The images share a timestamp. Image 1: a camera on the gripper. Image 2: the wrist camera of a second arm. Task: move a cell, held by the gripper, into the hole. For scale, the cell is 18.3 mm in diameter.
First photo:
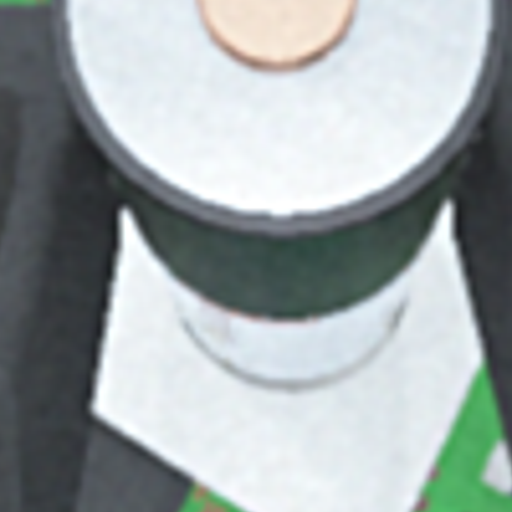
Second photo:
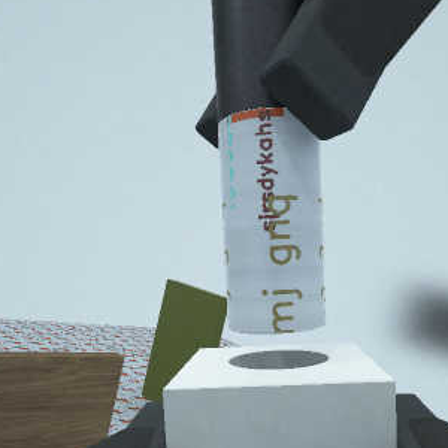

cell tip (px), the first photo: (286, 248)
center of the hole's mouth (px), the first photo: (288, 261)
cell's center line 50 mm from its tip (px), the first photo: (280, 87)
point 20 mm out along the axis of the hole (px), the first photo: (287, 218)
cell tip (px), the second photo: (276, 327)
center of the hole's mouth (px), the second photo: (278, 358)
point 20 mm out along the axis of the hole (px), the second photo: (273, 252)
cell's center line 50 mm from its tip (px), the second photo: (265, 48)
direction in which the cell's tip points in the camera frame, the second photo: [0.05, 0.99, 0.09]
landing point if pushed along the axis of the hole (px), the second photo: (278, 359)
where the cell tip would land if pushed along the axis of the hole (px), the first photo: (286, 260)
